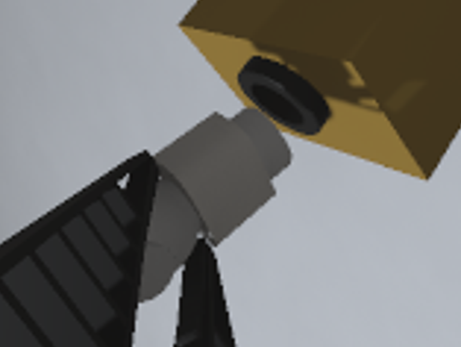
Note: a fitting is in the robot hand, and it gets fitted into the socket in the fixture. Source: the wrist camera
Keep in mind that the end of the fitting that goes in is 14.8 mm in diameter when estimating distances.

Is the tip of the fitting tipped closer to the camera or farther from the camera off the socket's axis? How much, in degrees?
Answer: Farther, 3 degrees

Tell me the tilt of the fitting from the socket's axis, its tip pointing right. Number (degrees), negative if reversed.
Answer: 15

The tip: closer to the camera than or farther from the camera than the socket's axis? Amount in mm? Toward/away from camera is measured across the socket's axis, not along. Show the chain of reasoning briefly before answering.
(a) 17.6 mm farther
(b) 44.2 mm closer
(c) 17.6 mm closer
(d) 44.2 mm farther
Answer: Tip at (268, 135), socket at (277, 104)
Gap along the axis ≈ 12.1 mm
Pushed straight in, it lands at (300, 89)
Its miss has a component of 26.2 px closer to the camera
Scale that way ≈ 1.49 px/mm
Offset = 26.2 / 1.49 = 17.6 mm
Answer: c

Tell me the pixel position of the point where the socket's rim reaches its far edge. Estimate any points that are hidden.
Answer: (271, 113)

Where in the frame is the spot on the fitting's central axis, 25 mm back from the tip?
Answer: (171, 211)

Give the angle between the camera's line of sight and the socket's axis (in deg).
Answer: 72 degrees

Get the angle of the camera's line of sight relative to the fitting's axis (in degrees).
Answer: 72 degrees

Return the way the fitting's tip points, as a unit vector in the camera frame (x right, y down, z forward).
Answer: [0.76, -0.56, 0.33]

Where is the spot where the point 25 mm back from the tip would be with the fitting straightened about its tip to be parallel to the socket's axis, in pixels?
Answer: (196, 236)

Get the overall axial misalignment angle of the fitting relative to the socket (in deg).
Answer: 16 degrees

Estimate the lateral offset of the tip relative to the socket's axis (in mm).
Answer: 17.7 mm
